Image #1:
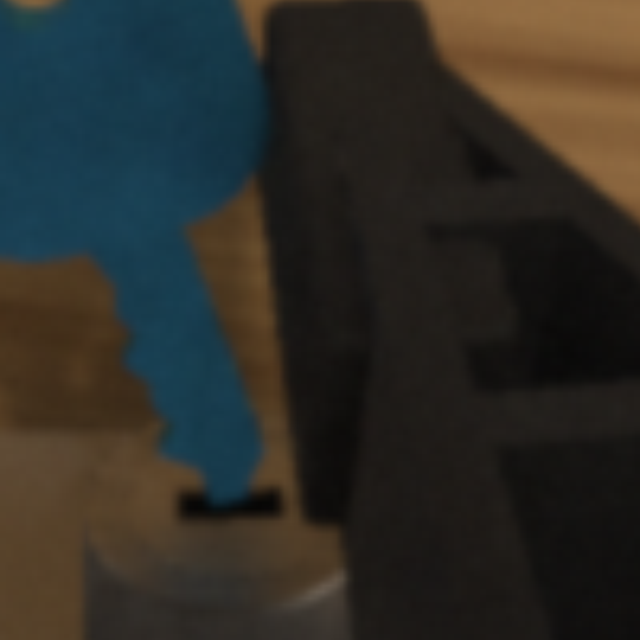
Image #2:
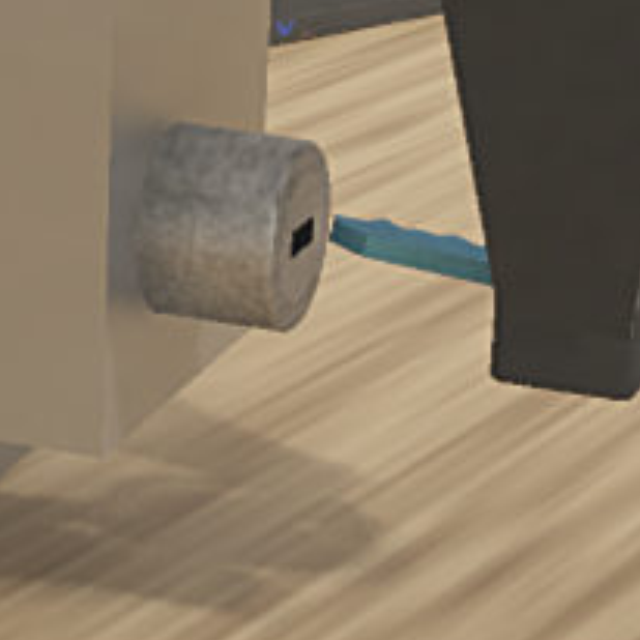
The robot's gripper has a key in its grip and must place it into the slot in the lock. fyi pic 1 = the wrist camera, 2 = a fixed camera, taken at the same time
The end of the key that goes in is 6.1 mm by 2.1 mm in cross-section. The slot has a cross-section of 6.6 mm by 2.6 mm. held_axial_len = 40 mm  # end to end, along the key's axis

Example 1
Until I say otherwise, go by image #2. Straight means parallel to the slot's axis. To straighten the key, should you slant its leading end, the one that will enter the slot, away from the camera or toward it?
away

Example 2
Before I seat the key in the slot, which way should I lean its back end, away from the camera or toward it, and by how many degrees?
Toward the camera, by 21 degrees.

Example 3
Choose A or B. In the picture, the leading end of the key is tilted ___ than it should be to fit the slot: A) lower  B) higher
B
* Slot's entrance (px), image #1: [230, 504]
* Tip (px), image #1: [228, 490]
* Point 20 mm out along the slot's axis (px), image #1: [248, 272]
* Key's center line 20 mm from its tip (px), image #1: [125, 227]
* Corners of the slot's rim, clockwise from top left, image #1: [175, 490], [282, 488], [285, 519], [176, 521]
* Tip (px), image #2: [332, 228]
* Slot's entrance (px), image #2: [301, 237]
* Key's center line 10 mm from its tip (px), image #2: [438, 252]
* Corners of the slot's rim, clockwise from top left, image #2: [291, 232], [313, 214], [312, 241], [289, 260]
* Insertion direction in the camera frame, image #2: [-0.96, -0.16, 0.23]
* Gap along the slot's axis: 2.8 mm
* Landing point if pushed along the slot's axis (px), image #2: [303, 223]
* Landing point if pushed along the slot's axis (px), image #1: [226, 519]

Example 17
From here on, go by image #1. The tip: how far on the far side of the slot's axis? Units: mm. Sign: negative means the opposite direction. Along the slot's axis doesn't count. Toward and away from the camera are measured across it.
-1.2

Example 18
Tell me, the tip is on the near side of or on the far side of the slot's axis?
Near side
